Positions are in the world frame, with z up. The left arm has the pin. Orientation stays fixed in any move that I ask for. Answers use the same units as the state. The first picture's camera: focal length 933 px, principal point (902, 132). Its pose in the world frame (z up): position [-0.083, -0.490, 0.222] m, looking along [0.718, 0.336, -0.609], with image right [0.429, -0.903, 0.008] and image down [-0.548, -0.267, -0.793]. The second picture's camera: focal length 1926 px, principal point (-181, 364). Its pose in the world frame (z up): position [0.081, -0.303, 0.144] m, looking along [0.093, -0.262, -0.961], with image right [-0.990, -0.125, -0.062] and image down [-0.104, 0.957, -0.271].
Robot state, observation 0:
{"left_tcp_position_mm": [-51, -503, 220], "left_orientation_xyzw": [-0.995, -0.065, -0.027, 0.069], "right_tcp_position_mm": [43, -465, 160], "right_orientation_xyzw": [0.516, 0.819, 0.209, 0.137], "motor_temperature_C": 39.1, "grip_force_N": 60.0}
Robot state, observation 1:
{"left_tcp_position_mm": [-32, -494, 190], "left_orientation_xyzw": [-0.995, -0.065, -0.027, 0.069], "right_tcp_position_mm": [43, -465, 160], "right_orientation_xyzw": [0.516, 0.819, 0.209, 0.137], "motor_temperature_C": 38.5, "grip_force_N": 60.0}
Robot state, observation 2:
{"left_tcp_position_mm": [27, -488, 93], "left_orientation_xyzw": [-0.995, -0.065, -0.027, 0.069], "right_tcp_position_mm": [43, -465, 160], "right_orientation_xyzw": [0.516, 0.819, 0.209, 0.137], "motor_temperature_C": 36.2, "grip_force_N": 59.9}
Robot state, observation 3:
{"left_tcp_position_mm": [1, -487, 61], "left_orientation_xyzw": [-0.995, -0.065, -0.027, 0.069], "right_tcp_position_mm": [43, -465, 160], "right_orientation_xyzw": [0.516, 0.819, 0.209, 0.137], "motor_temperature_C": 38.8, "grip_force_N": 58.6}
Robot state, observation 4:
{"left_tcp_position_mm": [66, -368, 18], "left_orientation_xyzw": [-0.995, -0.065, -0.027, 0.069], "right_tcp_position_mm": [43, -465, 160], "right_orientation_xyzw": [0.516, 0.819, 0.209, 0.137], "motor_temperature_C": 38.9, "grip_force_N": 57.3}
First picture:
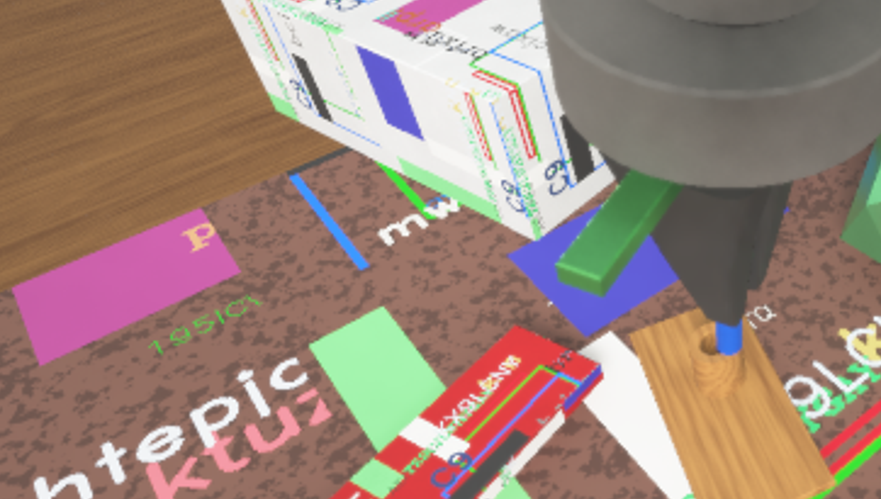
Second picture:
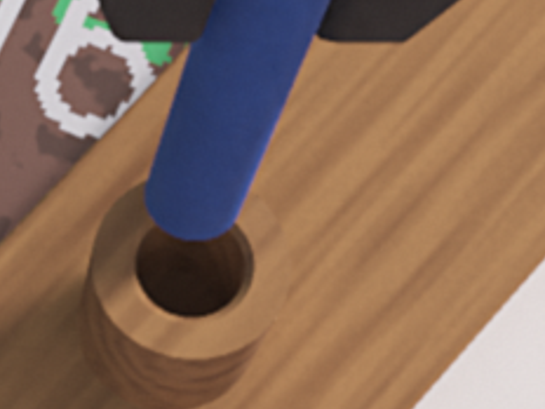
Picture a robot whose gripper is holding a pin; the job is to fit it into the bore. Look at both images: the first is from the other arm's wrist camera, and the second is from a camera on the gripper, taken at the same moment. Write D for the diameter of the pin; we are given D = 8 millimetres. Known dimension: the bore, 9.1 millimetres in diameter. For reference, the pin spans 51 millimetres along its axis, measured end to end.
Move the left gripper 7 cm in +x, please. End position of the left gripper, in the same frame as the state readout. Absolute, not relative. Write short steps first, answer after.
Now at [66, -368, 18]
Move by [70, 0, 0]
x: 66 + 70 = 136
y: -368 + 0 = -368
z: 18 + 0 = 18
Answer: [136, -368, 18]
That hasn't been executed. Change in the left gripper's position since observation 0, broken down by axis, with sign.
[117, 135, -202]
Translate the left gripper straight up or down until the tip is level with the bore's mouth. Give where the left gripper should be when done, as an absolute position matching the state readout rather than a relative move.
[66, -368, 17]
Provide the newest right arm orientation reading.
[0.516, 0.819, 0.209, 0.137]
